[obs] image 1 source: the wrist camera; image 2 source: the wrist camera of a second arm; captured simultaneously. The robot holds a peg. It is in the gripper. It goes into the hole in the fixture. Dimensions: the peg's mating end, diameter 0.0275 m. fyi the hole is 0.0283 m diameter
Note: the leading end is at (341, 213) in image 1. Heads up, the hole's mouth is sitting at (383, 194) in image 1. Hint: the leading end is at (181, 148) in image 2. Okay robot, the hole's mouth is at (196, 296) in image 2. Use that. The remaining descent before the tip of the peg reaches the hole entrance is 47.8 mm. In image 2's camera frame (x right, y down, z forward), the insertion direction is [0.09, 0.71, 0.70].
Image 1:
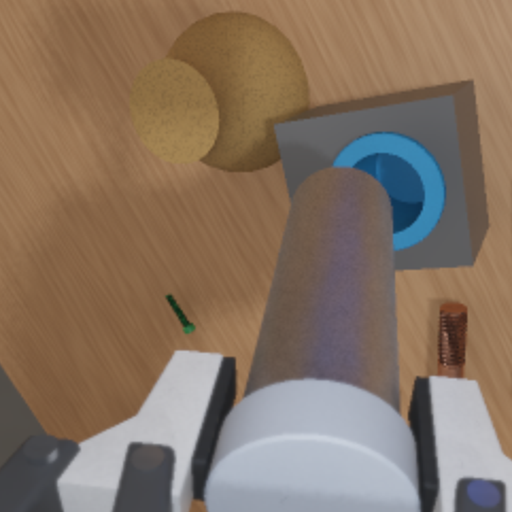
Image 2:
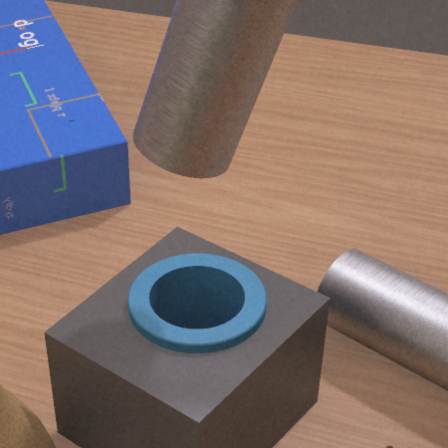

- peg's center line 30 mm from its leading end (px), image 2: (218, 47)
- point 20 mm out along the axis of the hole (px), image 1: (366, 211)
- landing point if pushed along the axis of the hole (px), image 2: (182, 282)
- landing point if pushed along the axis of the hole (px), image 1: (386, 172)
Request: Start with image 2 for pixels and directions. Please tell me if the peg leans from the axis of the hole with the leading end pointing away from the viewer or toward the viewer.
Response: toward
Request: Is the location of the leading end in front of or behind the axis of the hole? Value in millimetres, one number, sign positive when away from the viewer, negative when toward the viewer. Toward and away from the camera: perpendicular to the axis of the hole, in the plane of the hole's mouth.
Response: 6.4
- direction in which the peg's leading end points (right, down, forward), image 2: [-0.23, 0.71, 0.67]
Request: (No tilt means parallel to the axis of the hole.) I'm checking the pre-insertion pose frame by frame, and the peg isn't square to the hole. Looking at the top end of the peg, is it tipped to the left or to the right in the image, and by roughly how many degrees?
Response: To the right, about 18°
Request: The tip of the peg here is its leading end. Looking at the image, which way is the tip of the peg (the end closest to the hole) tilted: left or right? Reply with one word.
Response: left
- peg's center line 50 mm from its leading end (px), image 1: (329, 325)
